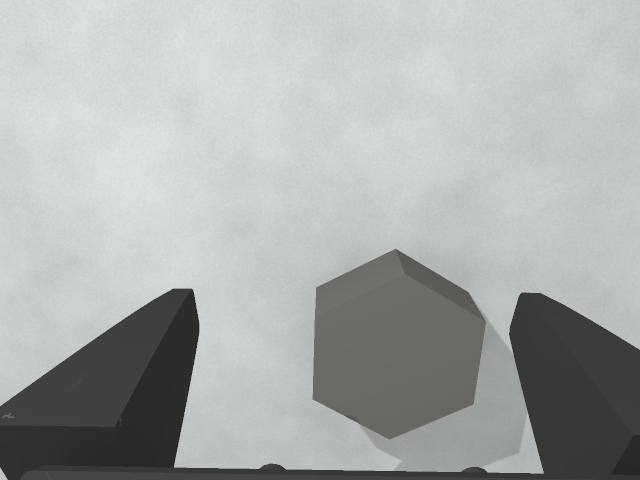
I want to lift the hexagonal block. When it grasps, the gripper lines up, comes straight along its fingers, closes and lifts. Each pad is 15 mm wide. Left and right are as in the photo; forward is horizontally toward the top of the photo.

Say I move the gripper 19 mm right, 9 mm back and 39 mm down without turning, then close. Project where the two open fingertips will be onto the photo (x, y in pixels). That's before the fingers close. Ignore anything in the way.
(277, 280) and (527, 283)

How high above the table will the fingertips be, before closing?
24 mm

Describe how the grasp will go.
It slips out as the fingers close.

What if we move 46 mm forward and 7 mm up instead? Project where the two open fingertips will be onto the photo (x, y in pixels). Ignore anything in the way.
(174, 147) and (548, 150)

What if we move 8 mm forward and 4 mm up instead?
(191, 289) and (522, 293)

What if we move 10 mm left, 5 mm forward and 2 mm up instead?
(155, 295) and (480, 299)
